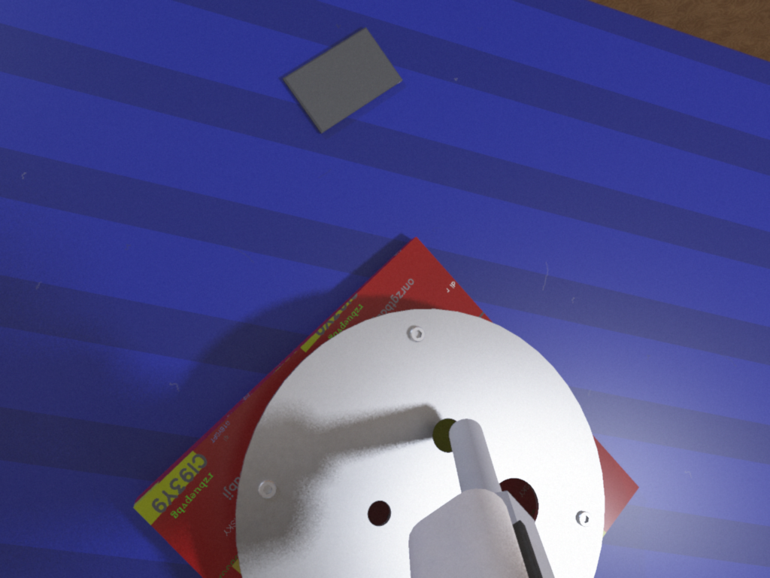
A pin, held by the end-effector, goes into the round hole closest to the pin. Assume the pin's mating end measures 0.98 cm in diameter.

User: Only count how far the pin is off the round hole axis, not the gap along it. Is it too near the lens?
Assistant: No
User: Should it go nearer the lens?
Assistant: Yes
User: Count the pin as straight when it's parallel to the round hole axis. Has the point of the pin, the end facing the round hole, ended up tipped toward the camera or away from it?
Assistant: Away from it
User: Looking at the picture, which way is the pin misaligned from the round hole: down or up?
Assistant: Up
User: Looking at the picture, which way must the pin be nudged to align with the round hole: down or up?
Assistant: Down
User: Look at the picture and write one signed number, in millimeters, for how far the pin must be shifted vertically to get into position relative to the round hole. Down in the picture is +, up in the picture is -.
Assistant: +1.2 mm
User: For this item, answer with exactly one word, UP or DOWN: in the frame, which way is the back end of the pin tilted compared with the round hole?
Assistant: DOWN
